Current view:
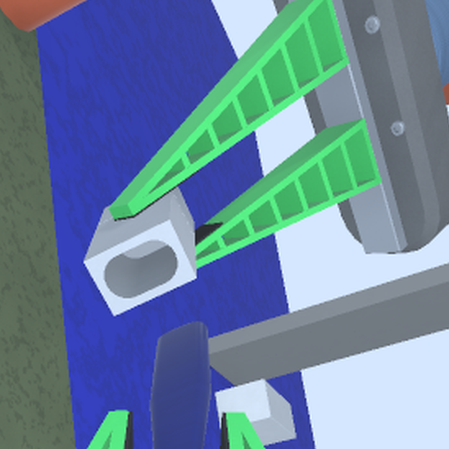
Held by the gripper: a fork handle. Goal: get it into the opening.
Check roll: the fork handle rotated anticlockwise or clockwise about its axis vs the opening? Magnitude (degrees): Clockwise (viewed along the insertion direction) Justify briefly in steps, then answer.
Across its leading end, its midline runs from (168, 337) to (196, 326)
Matched to the opening, that would run from (168, 338) to (196, 325)
So it's rolled about 2° clockwise
Answer: 2° clockwise
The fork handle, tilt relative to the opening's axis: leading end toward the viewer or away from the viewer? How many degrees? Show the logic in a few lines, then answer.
Leading end at (182, 331)
50 mm back along its center line: (179, 421)
If it were straight, that would be at (182, 433)
The difference has a component of 11.4 px toward the viewer
At about 4.19 px/mm, that's 11.4 / 4.19 = 2.7 mm
Its back end leans asin(2.7 / 50) = 3° that way, so its leading end points away from the viewer
Answer: 3° away
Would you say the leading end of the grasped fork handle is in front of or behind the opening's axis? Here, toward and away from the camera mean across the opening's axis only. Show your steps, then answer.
Leading end at (182, 331), opening at (140, 269)
Gap along the axis ≈ 12.6 mm
Pushed straight in, it lands at (182, 313)
Its miss has a component of 39.8 px away from the viewer
Scale that way ≈ 3.48 px/mm
Offset = 39.8 / 3.48 = 11.4 mm
Answer: behind
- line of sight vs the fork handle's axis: 21°
